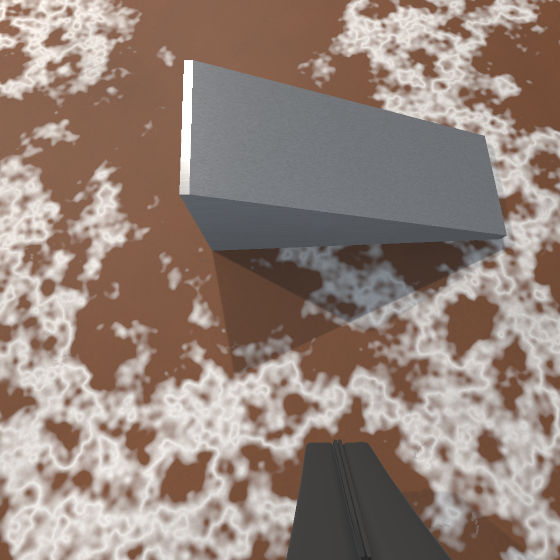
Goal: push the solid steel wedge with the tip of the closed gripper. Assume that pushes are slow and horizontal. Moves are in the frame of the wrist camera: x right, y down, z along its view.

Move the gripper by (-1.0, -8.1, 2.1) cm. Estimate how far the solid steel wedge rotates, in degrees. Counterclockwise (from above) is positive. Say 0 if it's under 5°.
-22

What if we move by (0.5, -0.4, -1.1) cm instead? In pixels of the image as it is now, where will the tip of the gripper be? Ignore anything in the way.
(371, 472)
